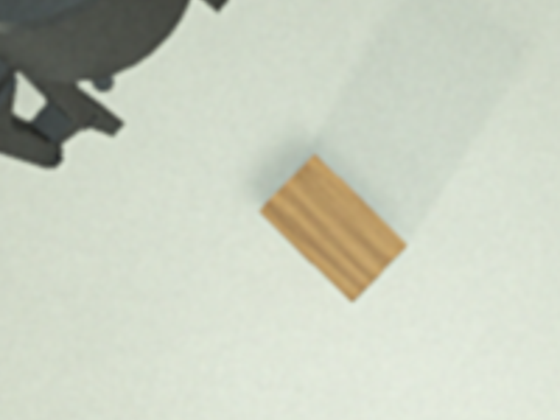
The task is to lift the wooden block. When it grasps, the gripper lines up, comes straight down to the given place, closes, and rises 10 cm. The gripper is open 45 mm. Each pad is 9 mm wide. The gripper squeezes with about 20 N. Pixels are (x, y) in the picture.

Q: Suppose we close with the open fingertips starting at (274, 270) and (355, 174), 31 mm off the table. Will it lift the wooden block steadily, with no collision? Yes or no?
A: Yes
